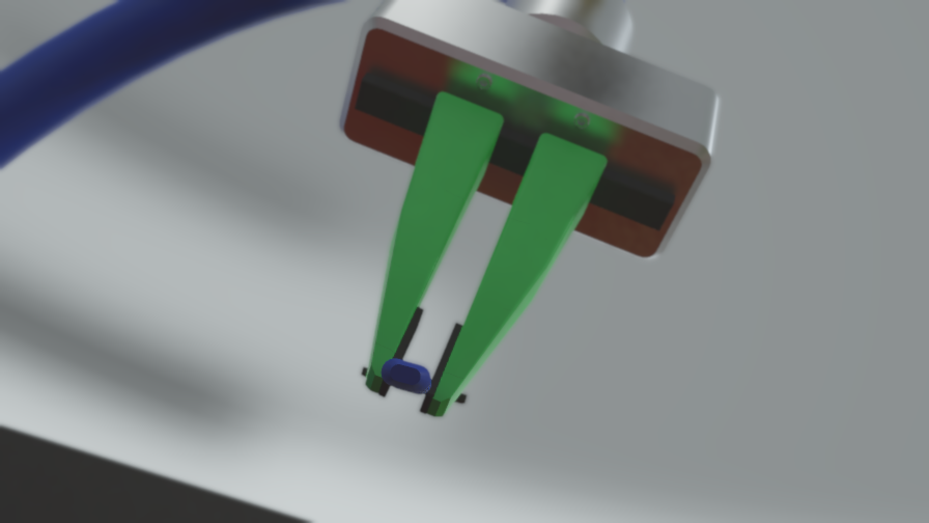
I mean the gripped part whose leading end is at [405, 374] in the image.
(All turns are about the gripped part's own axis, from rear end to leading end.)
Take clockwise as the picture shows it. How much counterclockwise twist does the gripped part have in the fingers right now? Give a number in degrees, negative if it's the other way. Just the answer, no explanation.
7
